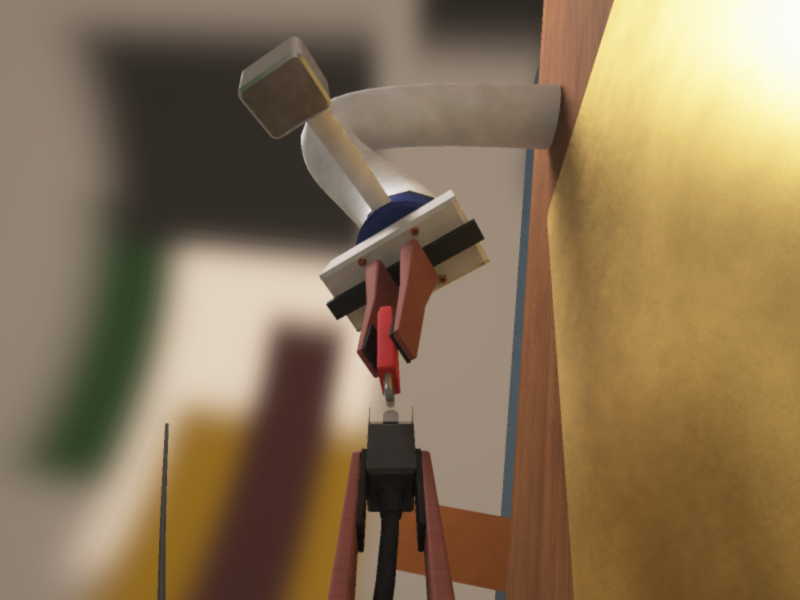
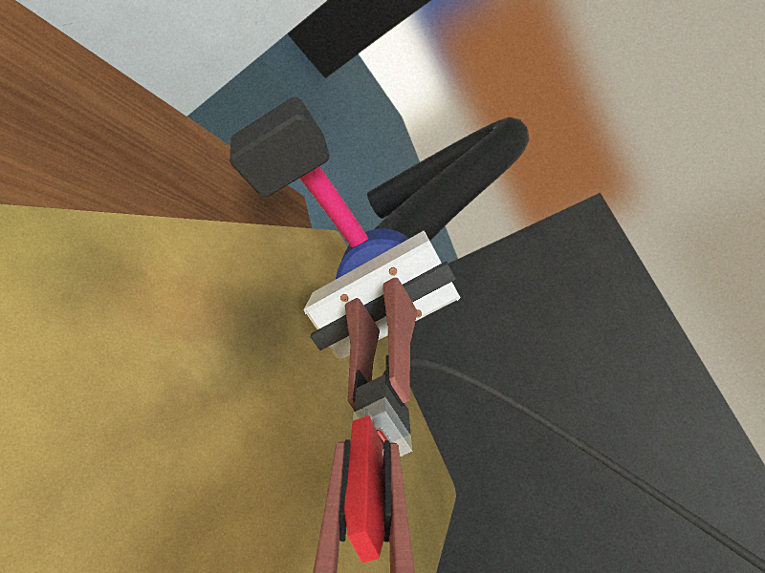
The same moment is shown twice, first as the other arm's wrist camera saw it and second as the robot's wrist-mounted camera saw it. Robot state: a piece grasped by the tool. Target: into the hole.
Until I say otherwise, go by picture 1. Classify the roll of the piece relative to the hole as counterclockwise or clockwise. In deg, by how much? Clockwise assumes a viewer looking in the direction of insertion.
clockwise, 9°

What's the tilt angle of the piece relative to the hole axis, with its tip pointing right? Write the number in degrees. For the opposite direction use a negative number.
1

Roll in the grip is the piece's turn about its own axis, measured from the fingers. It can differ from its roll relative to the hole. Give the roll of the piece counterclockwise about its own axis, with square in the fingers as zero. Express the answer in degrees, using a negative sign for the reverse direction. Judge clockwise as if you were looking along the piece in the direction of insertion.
23

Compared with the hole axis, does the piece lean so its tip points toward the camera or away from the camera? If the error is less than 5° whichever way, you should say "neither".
neither

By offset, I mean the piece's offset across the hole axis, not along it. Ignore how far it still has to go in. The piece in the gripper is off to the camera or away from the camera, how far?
To the camera, 10.1 mm.
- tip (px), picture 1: (389, 398)
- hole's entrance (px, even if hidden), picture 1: (390, 421)
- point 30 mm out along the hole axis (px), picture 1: (390, 359)
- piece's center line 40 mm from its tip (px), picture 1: (387, 322)
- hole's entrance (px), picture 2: (382, 439)
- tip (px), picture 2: (368, 417)
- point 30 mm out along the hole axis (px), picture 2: (381, 519)
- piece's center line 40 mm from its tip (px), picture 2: (364, 528)
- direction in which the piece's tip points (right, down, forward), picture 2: [-0.01, -0.32, 0.95]
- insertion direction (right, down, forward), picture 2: [0.01, -0.32, 0.95]
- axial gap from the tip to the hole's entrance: 0.2 mm
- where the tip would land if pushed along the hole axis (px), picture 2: (368, 417)
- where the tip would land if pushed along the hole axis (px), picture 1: (389, 398)

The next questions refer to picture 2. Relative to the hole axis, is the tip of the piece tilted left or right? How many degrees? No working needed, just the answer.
left, 1°

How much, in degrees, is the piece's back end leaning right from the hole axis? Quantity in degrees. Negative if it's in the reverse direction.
1
